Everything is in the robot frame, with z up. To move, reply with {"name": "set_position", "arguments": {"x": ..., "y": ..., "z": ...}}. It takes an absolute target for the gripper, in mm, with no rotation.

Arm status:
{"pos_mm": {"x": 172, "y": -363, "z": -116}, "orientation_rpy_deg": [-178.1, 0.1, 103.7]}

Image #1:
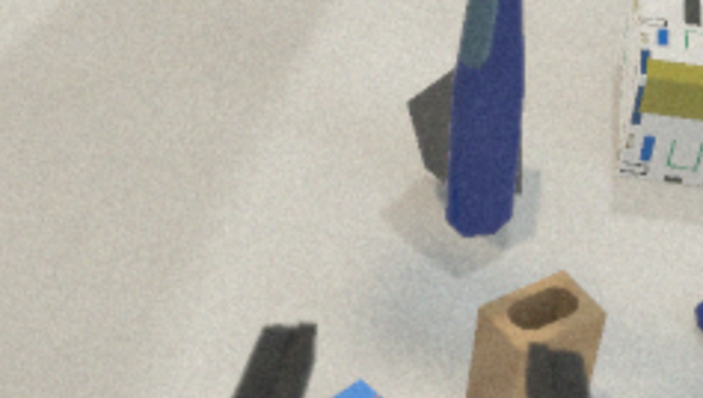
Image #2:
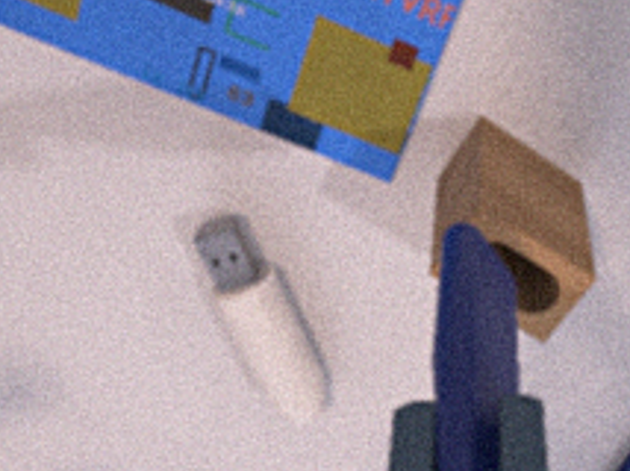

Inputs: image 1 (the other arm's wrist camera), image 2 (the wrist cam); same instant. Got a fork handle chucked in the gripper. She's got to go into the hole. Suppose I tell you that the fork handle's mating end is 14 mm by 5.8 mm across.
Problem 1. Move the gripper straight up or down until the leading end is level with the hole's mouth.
{"name": "set_position", "arguments": {"x": 172, "y": -363, "z": -136}}
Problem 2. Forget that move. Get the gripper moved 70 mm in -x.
{"name": "set_position", "arguments": {"x": 102, "y": -363, "z": -116}}
